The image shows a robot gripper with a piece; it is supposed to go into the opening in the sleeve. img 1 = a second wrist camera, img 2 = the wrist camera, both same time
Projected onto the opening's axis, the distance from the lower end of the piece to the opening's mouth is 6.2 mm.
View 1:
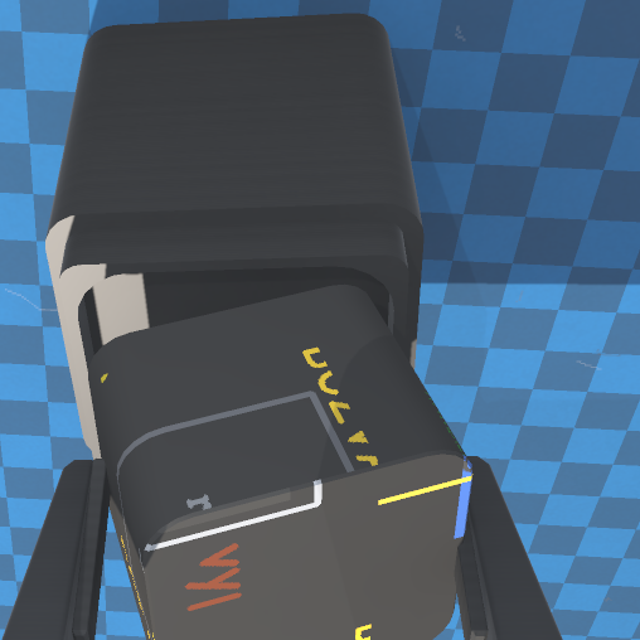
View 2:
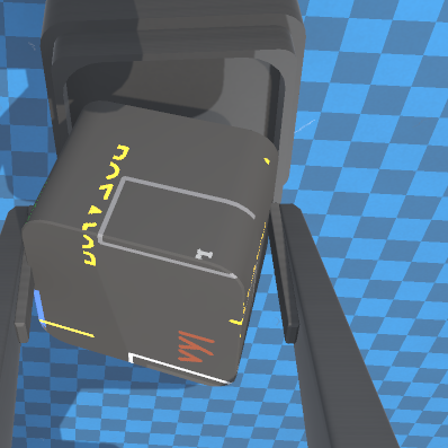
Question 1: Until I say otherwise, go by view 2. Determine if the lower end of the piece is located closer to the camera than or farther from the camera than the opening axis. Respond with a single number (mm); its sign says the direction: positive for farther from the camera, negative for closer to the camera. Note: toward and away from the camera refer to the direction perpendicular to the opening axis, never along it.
2.3
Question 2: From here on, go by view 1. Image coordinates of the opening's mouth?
[238, 382]
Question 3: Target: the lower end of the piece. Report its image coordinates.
[236, 412]
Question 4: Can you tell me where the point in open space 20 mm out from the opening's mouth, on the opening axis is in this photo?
[237, 542]
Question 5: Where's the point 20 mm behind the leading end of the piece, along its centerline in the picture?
[305, 574]
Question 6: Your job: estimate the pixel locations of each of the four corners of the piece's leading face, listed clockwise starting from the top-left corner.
[81, 341], [373, 273], [364, 470], [113, 535]
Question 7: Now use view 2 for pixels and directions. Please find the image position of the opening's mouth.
[173, 140]
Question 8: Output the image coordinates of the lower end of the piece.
[176, 181]
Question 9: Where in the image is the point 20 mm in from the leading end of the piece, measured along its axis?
[134, 297]
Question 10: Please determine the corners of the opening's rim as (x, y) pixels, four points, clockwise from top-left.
[58, 63], [288, 55], [272, 206], [78, 209]
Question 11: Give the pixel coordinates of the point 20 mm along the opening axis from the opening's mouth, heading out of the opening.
[179, 250]
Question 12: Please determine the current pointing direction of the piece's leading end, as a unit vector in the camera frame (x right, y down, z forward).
[0.34, -0.64, 0.68]
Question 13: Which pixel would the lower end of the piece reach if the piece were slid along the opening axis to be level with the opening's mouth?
[174, 150]
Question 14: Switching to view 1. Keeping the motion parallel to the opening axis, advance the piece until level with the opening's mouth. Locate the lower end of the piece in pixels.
[236, 367]
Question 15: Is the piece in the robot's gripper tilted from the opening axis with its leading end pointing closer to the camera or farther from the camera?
Farther
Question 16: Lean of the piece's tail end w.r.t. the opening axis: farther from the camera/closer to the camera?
Closer
